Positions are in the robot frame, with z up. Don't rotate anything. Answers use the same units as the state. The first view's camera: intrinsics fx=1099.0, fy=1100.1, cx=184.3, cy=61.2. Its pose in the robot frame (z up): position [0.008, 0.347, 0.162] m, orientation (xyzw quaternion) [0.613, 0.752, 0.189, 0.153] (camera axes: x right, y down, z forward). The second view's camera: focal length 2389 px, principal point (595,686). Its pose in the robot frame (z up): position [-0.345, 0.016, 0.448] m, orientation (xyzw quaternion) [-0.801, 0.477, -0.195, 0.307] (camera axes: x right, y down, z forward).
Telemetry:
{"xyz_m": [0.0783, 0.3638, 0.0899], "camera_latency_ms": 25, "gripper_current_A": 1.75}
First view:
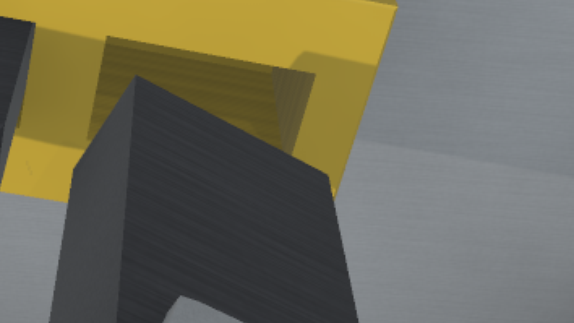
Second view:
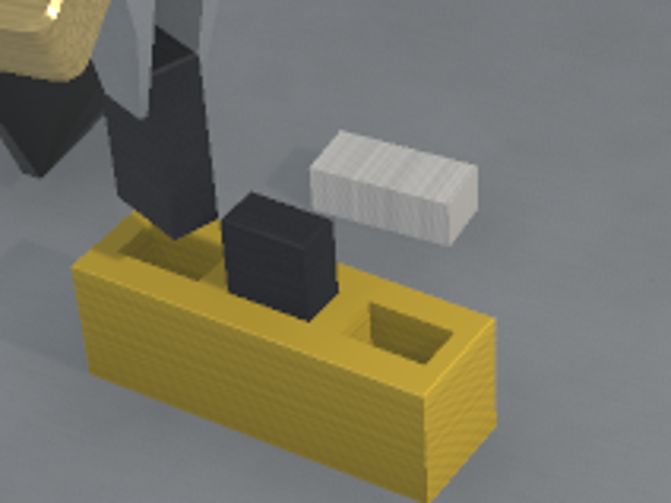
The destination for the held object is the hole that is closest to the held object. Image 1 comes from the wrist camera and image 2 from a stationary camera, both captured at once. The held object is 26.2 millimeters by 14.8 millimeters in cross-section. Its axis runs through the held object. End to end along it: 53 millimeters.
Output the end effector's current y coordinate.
0.3638 m

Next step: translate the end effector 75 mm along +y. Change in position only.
[0.0000, 0.0750, 0.0000]
